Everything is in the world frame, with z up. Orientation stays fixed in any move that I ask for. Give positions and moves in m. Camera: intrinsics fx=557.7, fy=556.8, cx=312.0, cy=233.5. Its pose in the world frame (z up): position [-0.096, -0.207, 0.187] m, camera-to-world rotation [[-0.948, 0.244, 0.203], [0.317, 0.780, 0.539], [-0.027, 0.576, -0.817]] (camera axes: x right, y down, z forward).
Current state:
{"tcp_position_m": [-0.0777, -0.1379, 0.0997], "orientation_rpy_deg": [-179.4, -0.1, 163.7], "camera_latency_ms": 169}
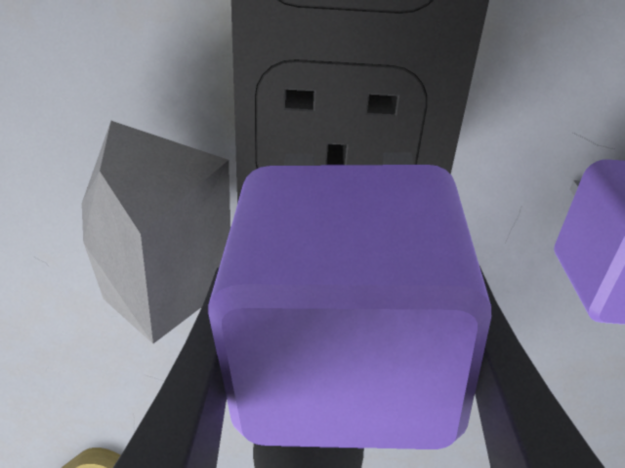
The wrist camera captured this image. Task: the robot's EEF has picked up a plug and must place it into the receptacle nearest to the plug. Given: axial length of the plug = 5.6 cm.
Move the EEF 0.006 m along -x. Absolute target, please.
[-0.0837, -0.1379, 0.0997]
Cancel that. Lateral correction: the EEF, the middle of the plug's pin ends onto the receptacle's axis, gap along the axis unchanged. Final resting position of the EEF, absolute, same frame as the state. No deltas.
[-0.0765, -0.1414, 0.0997]
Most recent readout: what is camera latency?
169 ms
